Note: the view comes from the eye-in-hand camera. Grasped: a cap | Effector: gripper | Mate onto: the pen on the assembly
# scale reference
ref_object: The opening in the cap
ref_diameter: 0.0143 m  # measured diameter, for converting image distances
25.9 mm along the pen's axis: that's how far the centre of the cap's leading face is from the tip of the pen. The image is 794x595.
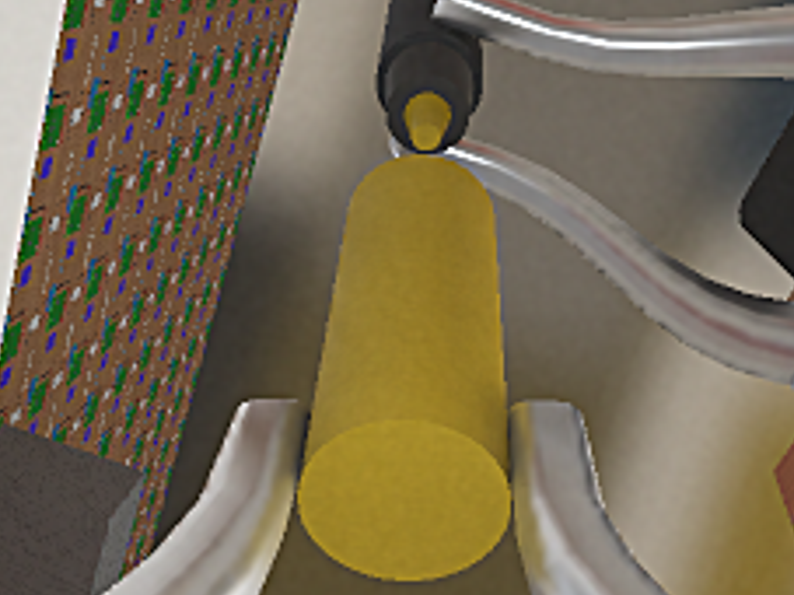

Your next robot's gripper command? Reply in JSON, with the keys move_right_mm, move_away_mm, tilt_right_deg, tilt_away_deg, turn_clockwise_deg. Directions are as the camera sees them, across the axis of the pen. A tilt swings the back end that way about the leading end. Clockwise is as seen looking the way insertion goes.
{"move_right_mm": -0.1, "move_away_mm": -0.2, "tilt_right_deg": 0, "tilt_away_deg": 0, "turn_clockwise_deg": 0}
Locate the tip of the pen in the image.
[426, 137]
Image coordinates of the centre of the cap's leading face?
[420, 222]
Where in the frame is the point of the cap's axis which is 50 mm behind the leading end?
[405, 489]
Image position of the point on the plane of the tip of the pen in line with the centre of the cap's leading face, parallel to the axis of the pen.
[426, 138]
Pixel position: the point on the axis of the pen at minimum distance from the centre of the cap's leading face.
[420, 220]
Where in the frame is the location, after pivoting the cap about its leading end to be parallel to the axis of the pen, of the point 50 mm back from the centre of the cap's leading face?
[403, 489]
